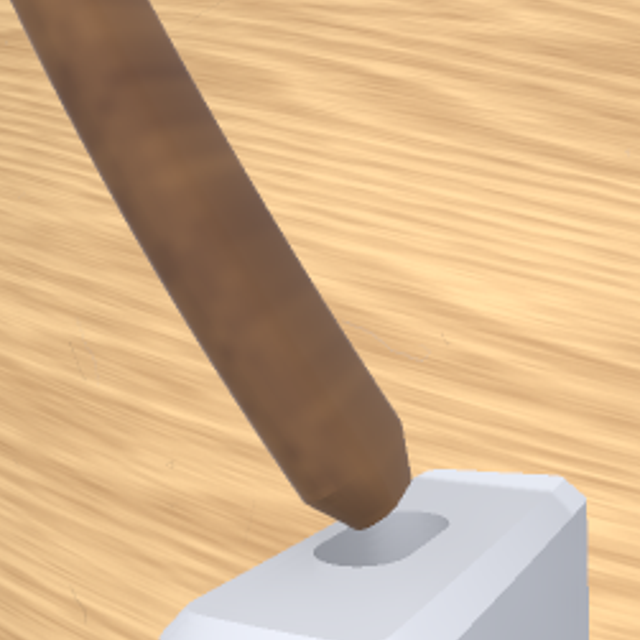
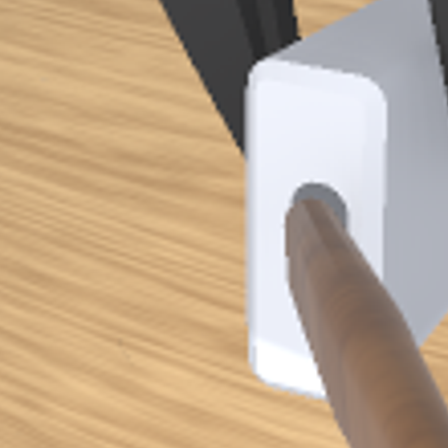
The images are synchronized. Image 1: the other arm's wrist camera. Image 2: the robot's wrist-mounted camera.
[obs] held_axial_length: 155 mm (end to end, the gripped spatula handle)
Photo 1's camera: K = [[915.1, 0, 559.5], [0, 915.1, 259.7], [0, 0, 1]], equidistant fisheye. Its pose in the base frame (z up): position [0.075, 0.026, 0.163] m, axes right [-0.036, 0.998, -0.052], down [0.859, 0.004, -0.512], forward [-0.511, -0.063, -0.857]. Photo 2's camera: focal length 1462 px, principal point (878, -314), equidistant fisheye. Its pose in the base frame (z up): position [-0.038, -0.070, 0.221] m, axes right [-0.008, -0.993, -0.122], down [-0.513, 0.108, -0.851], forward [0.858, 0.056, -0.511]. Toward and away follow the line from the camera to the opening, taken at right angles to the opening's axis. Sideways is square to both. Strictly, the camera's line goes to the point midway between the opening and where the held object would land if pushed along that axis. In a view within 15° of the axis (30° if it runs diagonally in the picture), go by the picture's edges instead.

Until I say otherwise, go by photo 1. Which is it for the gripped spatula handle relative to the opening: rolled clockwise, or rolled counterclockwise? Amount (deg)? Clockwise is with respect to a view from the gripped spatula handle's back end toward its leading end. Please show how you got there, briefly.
Across its leading end, its midline runs from (364, 513) to (404, 493)
Matched to the opening, that would run from (365, 511) to (403, 494)
So it's rolled about 7° counterclockwise
Final answer: Counterclockwise, 7°
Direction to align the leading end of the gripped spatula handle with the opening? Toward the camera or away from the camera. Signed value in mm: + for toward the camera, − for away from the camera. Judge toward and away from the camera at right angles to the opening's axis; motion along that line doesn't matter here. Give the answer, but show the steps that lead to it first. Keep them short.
Photo 1: leading end at (384, 503), opening at (384, 536)
Photo 2: leading end at (310, 247), opening at (318, 237)
Let g be the gap along the axis, d the offset away from photo 1's camera, and s the offset to the right in photo 1
s ≈ 0.2 mm
In photo 1 it looks 2.5 mm out along the axis: 0.95 g + 0.31 d = 2.5
In photo 2 it looks 0.3 mm across the axis (down is positive): 0.94 d - 0.34 s = 0.3
Solving: g = 2.5 mm, d = 0.4 mm
Final answer: 0.4
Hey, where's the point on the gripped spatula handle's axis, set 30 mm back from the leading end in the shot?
(165, 155)
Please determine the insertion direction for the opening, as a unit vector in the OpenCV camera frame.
[0.02, 1.00, 0.02]
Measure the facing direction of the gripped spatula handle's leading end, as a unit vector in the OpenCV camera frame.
[0.51, 0.85, 0.12]
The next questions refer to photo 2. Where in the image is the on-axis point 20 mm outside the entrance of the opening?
(246, 300)
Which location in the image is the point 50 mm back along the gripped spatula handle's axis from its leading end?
(358, 346)
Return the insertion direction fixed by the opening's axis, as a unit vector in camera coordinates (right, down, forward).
[0.03, 0.01, 1.00]
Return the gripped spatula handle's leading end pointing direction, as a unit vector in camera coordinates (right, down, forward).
[-0.44, 0.20, 0.87]
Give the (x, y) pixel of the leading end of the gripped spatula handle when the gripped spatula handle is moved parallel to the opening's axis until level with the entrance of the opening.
(318, 240)
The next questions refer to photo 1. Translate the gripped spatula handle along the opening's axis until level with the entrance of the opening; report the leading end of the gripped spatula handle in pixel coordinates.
(386, 535)
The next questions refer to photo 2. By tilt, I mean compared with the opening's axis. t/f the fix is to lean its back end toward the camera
false
